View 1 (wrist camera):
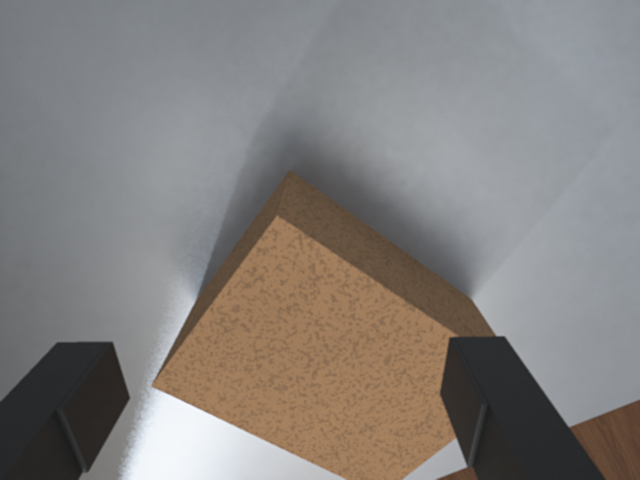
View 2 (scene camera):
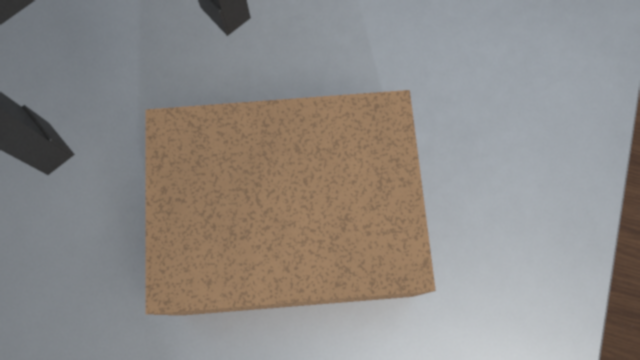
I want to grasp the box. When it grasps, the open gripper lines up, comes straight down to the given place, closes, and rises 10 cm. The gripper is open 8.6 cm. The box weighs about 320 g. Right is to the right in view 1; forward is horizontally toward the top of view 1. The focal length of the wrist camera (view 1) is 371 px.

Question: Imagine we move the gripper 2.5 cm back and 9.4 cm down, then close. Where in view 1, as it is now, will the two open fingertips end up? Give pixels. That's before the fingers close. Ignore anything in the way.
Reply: [218, 274] and [381, 272]

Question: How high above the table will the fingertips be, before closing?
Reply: 4.3 cm

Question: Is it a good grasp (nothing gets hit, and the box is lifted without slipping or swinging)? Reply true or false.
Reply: false

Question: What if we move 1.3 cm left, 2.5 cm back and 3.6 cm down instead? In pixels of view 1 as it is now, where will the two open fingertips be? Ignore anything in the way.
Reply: [146, 349] and [370, 347]

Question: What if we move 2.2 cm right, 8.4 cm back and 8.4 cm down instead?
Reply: [264, 373] and [416, 371]

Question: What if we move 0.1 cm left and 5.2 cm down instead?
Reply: [184, 272] and [401, 270]

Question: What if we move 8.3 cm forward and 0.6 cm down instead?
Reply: [39, 13] and [495, 8]
